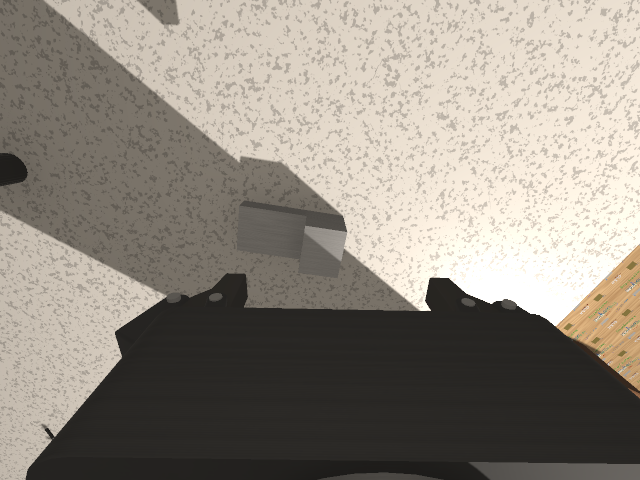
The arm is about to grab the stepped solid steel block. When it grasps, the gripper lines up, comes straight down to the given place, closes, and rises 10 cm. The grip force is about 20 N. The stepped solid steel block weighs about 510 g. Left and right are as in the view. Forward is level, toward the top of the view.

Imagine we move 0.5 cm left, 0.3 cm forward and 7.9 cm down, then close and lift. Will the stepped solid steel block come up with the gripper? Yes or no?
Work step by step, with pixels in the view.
Open fingertips: (266, 222) and (381, 225)
Their height above the table: 2.7 cm
Way in: clear.
The fingers overlap it by 1.0 cm from their tips.
Width at the pads: 2.9 cm
Once gripped, the pads press on it head-on.
Weight: about 510 g
Center of mass: (300, 237), 2.2 cm horizontally from the middle of where it's gripped
The pads can hold that.
Answer: Yes

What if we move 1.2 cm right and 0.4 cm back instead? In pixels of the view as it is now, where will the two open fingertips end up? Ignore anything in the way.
(274, 294) and (451, 297)

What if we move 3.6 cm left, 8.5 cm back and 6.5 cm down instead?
(230, 336) and (335, 338)
